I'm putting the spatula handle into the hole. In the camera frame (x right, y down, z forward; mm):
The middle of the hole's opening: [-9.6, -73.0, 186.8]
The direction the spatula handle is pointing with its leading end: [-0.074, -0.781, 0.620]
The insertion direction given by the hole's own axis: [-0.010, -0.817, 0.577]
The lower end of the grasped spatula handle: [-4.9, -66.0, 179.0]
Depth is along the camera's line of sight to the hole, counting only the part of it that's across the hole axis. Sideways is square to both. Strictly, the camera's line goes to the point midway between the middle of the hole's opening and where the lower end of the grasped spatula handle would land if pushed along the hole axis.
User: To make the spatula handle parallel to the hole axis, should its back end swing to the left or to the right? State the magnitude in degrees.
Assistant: left, 4 degrees
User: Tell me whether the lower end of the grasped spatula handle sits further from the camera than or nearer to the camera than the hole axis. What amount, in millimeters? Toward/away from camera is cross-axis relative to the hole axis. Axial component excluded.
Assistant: nearer, 3 mm
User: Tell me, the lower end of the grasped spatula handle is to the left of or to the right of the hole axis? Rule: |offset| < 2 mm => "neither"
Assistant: right
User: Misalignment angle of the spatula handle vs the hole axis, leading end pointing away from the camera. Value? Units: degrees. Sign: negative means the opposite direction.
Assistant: 3
